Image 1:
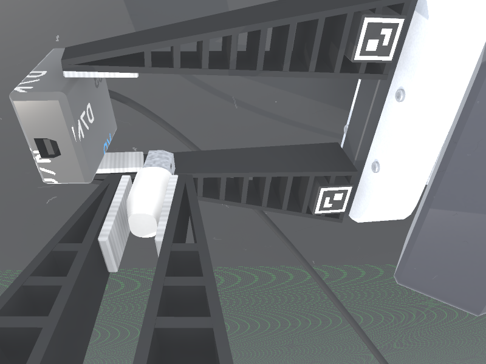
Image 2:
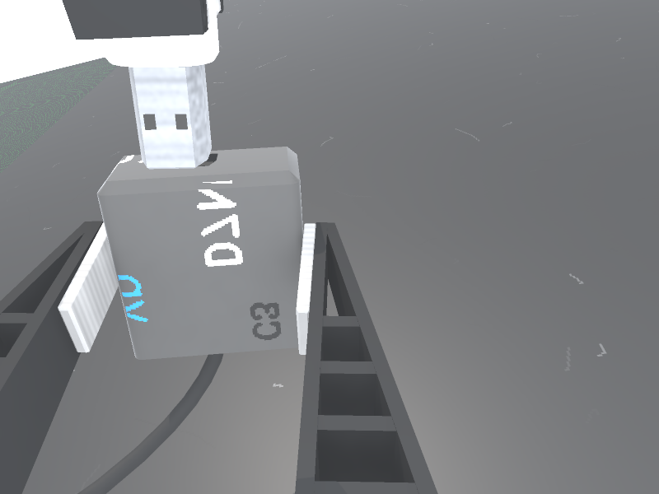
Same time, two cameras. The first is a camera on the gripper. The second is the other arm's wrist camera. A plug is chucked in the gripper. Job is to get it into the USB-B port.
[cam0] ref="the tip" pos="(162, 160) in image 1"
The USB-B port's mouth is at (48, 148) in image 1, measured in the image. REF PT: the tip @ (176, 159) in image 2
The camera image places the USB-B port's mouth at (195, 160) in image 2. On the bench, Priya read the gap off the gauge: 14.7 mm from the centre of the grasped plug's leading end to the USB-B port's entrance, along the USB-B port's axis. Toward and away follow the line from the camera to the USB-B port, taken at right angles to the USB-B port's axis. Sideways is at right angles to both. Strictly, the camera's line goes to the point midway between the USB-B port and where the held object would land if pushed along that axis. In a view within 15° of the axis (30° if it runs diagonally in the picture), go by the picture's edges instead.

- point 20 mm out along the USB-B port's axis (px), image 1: (24, 184)
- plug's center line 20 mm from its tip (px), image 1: (150, 200)
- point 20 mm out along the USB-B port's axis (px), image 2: (181, 57)
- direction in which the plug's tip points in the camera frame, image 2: [-0.01, 0.89, 0.46]
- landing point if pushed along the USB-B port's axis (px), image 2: (192, 262)
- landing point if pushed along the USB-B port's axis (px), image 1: (169, 135)
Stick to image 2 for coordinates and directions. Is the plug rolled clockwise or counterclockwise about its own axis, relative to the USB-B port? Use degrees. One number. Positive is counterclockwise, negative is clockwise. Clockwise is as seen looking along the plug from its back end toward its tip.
-0.5
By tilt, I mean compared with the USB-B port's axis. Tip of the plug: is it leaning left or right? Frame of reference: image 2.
Left.
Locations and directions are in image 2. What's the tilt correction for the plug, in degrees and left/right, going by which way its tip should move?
2.4° right
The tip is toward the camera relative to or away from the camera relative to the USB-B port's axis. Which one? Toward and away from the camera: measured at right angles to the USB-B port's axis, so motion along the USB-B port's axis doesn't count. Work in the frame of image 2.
toward
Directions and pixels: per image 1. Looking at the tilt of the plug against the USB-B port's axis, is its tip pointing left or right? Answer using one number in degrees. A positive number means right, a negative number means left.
1.2
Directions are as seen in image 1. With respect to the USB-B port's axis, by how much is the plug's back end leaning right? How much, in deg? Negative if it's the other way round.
-1.2
